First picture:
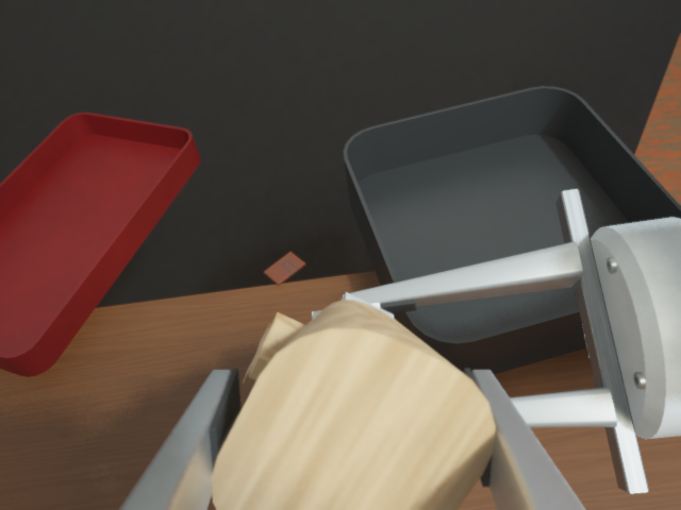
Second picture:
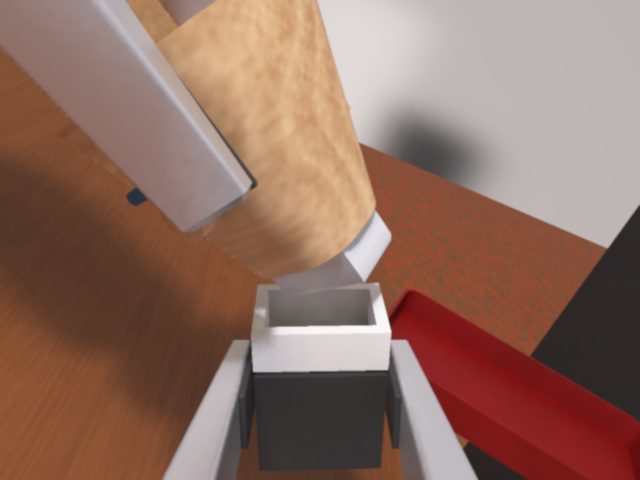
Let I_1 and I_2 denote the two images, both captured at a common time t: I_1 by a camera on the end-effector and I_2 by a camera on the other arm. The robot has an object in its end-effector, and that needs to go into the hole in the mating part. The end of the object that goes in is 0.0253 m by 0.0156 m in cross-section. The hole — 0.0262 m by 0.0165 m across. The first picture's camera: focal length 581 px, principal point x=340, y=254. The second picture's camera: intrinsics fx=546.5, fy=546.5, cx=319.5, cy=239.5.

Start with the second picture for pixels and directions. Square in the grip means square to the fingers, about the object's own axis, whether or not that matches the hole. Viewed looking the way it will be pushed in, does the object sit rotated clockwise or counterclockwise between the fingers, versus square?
clockwise

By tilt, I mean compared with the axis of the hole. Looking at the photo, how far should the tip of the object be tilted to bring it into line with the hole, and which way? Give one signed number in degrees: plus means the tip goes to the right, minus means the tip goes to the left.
-34°

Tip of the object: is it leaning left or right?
Right.

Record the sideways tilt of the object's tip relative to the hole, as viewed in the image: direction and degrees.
Right, 34°

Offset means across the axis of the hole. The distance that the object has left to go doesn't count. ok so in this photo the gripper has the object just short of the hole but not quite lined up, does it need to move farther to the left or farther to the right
farther to the left

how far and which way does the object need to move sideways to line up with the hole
5 mm left

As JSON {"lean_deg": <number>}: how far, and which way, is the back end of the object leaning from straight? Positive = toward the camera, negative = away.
{"lean_deg": -2}

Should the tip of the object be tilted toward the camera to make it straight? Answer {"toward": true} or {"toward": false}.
{"toward": false}

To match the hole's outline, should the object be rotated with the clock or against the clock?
against
